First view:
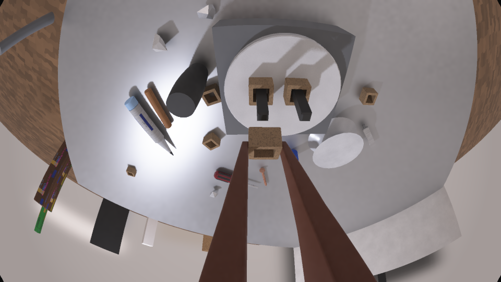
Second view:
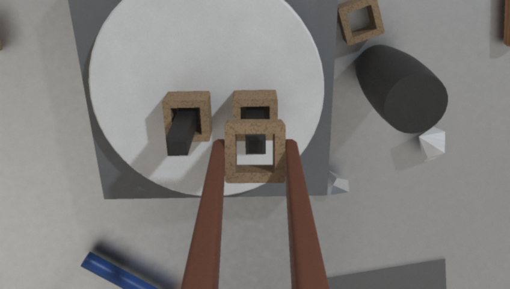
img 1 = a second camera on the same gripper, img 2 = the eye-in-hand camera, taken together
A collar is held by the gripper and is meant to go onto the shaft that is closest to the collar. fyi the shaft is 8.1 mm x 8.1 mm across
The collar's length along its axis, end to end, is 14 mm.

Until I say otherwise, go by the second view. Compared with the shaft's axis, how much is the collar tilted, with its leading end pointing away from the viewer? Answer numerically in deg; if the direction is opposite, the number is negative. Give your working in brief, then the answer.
Leading end at (254, 146)
10 mm back along its center line: (255, 151)
If it were straight, that would be at (254, 158)
The difference has a component of 6.9 px toward the viewer
At about 2.62 px/mm, that's 6.9 / 2.62 = 2.6 mm
Its tail end leans asin(2.6 / 10) = 15° that way, so its leading end points away from the viewer
=> 15
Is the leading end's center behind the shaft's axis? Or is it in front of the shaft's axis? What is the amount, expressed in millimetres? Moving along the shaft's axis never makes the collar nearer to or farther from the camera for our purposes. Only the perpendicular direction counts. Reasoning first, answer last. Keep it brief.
The second view: leading end at (254, 146), shaft at (255, 146)
The first view: leading end at (263, 134), shaft at (262, 117)
Let g be the gap along the axis, d the offset away from the second view's camera, and s the offset to the right in the second view
s ≈ -0.3 mm
In the second view it looks 0.1 mm out along the axis: 0.41 g + 0.91 d = 0.1
In the first view it looks 11.4 mm out along the axis: 0.64 g - 0.76 d - 0.07 s = 11.4
Solving: g = 11.7 mm, d = -5.1 mm
=> 5.1 mm in front
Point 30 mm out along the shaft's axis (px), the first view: (265, 151)
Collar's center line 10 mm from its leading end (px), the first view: (264, 148)
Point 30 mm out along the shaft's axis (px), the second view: (256, 183)
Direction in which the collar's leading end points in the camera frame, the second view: [-0.01, -0.16, 0.99]
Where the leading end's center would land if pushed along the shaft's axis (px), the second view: (254, 134)
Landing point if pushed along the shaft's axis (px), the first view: (263, 123)
